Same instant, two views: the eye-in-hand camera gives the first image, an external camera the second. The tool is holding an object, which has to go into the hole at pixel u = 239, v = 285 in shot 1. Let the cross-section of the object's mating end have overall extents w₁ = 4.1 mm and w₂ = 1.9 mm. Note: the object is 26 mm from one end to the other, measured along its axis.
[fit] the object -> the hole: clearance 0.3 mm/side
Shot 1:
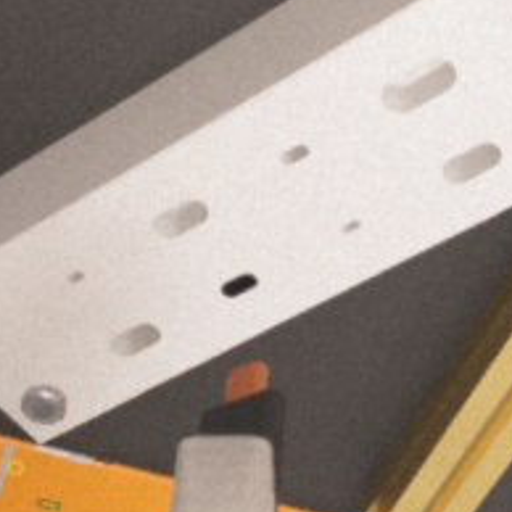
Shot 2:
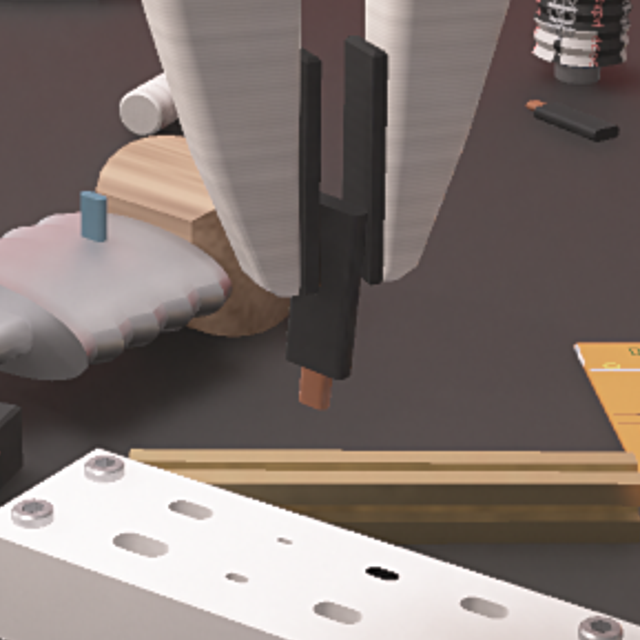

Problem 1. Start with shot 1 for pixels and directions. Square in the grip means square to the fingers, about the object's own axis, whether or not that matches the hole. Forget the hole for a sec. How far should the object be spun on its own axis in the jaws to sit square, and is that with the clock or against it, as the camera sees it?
31 degrees with the clock
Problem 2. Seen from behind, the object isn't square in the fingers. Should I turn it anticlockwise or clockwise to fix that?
clockwise
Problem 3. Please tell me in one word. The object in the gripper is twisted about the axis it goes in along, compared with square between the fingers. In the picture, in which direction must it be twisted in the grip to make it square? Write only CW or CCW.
CW
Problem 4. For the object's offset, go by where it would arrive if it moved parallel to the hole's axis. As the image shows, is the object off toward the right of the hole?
Yes
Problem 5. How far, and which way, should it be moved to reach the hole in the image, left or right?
1.3 mm left
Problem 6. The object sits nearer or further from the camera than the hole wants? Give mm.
Nearer, 9.7 mm.
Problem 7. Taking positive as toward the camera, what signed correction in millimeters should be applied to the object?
-9.7 mm
